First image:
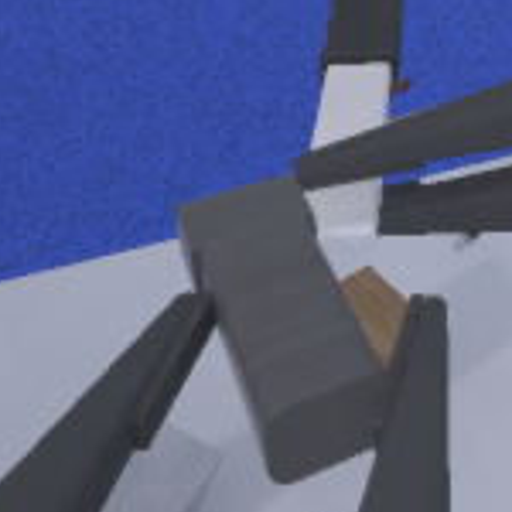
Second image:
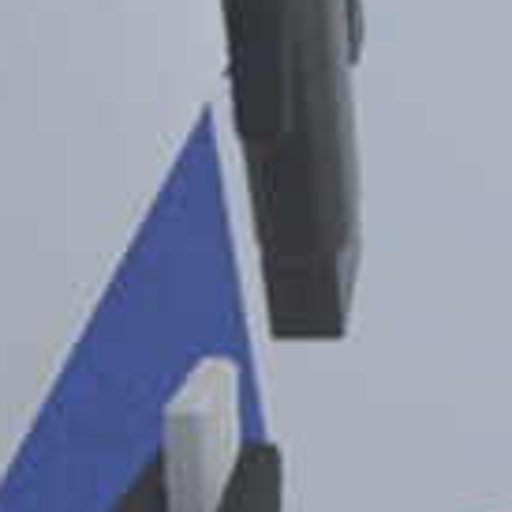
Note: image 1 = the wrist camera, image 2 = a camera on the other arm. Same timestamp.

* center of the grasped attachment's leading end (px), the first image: [238, 212]
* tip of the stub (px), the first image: [334, 243]
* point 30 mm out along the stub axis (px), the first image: [316, 374]
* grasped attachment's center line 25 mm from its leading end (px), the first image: [278, 305]
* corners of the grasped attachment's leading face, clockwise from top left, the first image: [174, 204], [292, 171], [297, 219], [181, 255]
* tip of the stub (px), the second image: [201, 377]
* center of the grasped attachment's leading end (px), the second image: [318, 292]
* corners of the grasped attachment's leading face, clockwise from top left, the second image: [295, 248], [363, 248], [344, 341], [269, 342]
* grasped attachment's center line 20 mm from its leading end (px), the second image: [304, 170]
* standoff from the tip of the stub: 0.0054 m
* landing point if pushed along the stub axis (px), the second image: [319, 332]
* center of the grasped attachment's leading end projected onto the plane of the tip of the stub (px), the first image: [244, 192]

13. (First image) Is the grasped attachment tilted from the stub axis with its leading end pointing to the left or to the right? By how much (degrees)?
left, 21°

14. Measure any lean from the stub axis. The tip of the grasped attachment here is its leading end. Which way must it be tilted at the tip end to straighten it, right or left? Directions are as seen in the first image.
right

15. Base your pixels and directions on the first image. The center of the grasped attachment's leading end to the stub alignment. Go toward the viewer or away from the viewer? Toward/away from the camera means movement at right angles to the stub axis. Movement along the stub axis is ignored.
away

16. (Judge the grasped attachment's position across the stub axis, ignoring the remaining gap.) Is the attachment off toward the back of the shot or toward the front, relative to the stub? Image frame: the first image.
Toward the front

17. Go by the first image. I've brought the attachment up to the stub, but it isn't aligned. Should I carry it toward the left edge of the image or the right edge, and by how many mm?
The right edge, 16.0 mm

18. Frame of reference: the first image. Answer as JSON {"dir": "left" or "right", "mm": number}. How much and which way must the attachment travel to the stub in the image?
{"dir": "right", "mm": 16.0}

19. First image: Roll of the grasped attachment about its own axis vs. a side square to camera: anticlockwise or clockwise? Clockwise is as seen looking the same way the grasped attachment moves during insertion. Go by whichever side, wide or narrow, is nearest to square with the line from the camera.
clockwise

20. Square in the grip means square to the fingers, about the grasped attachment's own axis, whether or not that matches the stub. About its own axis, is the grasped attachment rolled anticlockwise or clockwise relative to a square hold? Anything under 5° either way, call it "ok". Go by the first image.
ok
